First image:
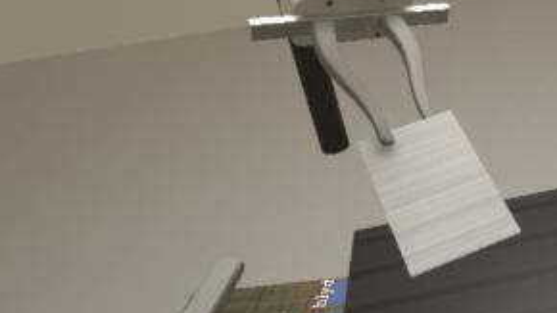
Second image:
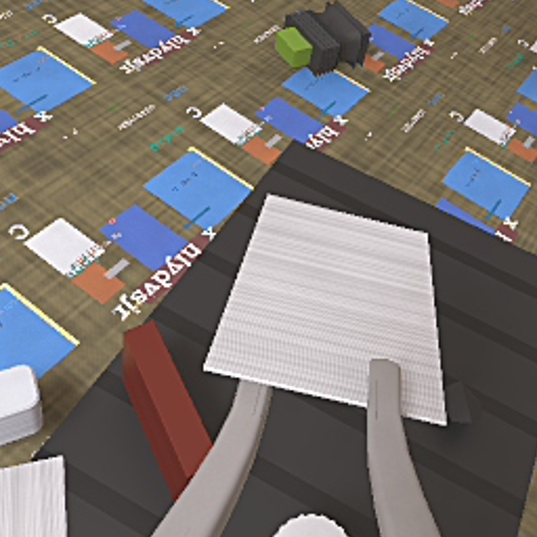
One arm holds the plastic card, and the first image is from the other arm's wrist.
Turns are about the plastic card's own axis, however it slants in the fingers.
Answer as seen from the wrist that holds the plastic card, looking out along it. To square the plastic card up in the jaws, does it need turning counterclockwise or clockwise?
counterclockwise
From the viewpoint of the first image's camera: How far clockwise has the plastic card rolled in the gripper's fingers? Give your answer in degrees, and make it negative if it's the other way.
-13
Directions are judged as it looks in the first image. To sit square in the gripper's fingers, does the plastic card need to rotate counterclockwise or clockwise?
clockwise
